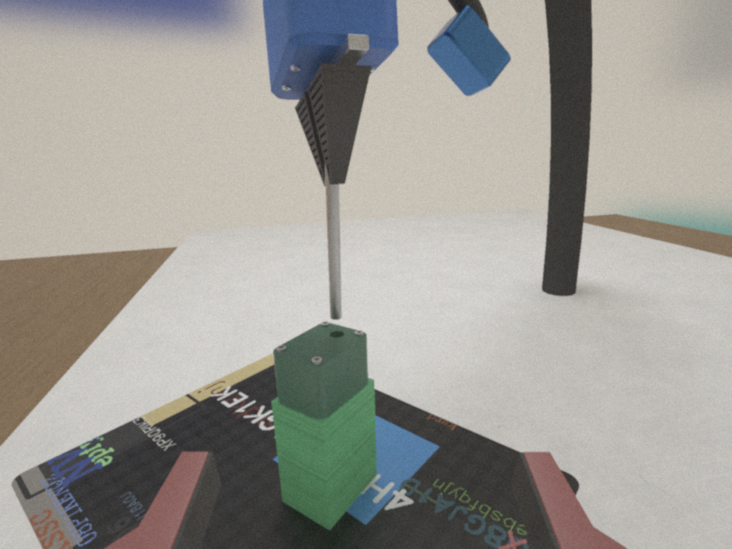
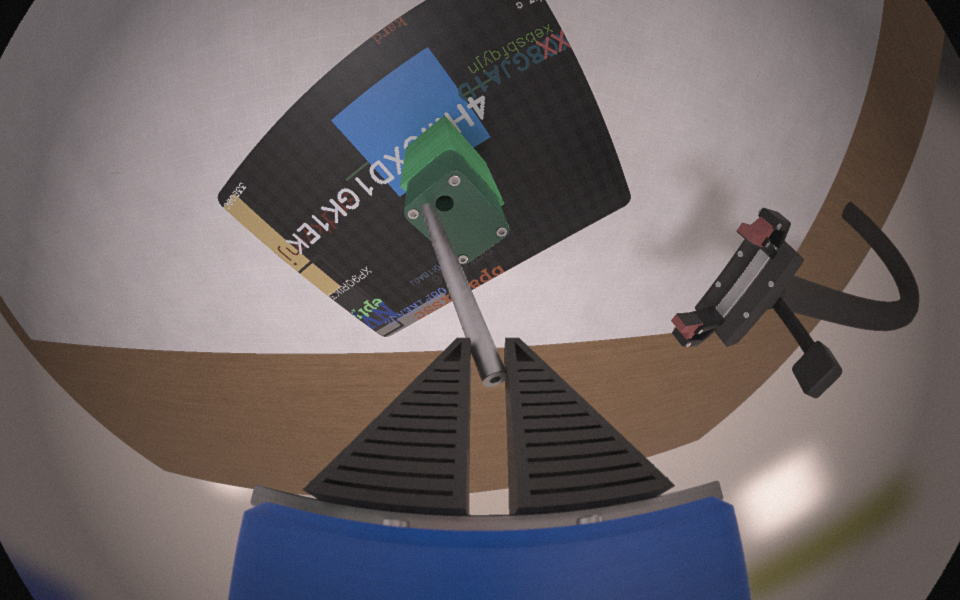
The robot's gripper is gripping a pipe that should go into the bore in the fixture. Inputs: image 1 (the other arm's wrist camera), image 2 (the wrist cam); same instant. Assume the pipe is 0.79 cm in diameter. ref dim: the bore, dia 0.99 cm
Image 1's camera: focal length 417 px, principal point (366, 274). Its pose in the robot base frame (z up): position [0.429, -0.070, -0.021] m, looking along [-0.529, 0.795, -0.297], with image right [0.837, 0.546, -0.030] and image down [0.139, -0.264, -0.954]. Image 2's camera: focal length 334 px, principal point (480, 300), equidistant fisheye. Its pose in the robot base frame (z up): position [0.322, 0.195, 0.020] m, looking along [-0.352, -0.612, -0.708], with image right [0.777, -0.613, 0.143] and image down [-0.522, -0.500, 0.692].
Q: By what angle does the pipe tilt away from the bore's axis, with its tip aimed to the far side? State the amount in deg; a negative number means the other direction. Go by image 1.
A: 9
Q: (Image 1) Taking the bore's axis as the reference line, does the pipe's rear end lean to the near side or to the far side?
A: Near side
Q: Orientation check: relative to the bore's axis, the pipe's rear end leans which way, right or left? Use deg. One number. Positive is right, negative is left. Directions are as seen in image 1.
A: 1
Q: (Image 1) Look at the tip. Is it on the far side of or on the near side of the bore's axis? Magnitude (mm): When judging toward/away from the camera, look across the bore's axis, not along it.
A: Far side, 8.7 mm
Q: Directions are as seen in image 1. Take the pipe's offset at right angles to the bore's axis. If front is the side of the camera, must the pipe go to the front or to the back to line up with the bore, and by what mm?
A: To the front, 8.7 mm.
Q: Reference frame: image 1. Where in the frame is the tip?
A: (336, 316)
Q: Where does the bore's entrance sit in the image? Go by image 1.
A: (337, 334)
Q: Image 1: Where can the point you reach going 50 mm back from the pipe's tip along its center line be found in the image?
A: (334, 247)
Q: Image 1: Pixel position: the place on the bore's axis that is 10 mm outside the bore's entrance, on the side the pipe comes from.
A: (336, 320)
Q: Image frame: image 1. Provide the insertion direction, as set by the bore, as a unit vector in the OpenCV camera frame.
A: [0.03, 0.95, 0.30]
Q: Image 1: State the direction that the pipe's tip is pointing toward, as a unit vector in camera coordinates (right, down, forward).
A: [-0.01, 0.90, 0.44]
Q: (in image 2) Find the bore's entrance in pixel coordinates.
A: (444, 203)
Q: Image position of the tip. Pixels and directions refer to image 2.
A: (428, 209)
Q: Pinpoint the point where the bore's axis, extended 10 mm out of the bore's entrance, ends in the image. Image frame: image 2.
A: (445, 212)
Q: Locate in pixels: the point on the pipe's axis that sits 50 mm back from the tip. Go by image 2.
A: (452, 270)
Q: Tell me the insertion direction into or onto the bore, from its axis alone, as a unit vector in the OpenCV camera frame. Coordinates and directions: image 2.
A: [-0.14, -0.69, 0.71]
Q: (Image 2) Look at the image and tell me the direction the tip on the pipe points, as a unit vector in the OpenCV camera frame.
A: [-0.30, -0.68, 0.67]
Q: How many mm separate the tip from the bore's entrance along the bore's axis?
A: 8.7 mm
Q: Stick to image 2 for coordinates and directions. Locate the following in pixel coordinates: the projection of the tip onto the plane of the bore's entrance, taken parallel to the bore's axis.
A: (428, 201)
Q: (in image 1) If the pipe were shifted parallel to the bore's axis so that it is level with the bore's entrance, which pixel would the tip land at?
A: (336, 328)
